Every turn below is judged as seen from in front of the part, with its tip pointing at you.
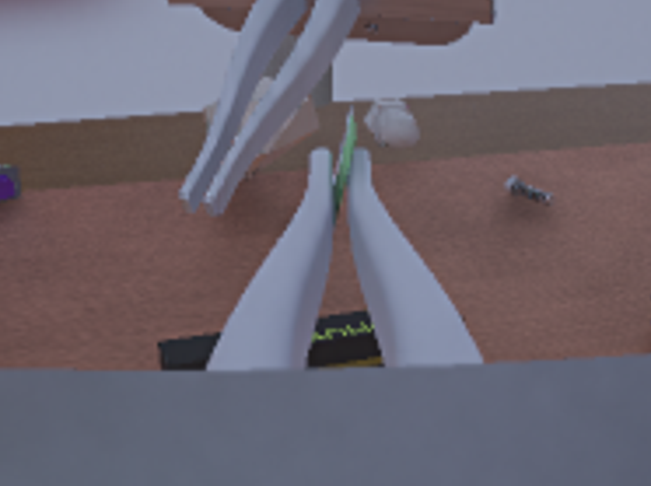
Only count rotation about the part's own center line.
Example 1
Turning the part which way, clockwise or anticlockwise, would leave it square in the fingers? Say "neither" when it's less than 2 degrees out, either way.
Clockwise
